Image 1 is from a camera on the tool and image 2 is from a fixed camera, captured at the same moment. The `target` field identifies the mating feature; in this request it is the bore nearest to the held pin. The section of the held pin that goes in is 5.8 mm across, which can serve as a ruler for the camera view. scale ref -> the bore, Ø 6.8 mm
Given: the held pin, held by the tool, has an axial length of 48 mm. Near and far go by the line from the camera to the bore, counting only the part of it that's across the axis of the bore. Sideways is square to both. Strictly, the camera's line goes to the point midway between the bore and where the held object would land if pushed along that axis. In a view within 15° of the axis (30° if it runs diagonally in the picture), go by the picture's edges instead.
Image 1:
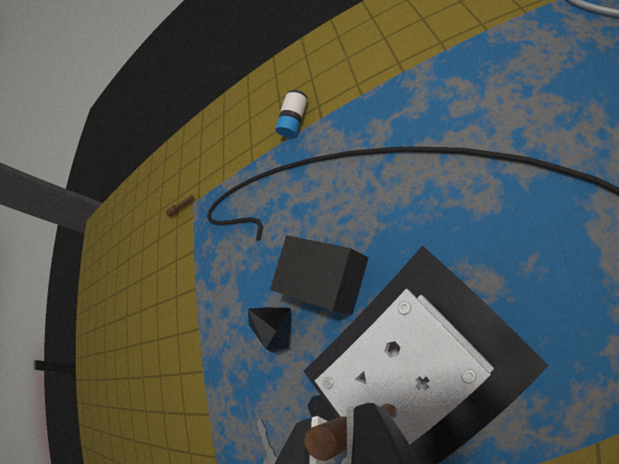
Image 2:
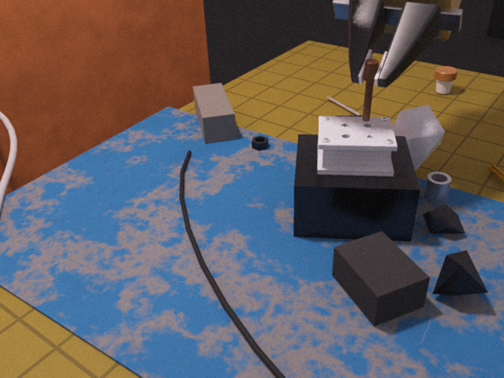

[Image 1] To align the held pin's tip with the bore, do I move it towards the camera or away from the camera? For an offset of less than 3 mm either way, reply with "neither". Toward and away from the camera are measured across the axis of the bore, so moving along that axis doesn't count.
neither

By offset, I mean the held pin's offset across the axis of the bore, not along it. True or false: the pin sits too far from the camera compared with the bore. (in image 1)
False

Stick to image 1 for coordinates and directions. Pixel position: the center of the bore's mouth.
(389, 412)

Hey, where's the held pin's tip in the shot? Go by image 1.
(387, 410)

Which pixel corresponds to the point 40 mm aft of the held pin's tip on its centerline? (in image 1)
(335, 436)

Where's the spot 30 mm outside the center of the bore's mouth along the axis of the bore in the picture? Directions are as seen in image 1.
(355, 429)

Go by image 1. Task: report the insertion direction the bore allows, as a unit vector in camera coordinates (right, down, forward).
[0.55, 0.28, 0.78]

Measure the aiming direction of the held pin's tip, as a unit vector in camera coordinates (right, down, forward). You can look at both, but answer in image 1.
[0.56, 0.27, 0.79]

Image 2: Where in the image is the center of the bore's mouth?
(368, 125)

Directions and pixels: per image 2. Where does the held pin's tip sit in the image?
(365, 119)

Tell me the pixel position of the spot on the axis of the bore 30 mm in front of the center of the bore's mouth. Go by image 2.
(371, 90)

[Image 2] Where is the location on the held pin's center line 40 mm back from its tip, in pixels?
(371, 71)

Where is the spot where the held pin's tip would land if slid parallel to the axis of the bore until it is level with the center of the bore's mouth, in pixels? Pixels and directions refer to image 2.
(365, 125)

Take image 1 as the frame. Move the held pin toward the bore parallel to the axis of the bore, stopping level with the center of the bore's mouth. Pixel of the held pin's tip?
(392, 408)

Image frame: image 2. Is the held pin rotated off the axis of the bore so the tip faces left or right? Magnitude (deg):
Left, 1°
